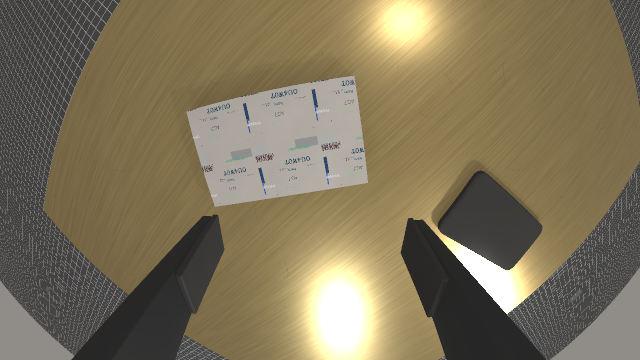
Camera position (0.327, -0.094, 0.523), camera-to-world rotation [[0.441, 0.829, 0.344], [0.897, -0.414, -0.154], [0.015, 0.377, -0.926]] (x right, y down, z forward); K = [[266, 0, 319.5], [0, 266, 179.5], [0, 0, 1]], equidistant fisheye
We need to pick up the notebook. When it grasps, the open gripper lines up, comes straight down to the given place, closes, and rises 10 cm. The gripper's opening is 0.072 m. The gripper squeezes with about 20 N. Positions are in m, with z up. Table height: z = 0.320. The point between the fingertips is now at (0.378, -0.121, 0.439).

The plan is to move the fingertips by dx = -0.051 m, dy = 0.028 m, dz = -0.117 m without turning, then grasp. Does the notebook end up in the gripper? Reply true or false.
false
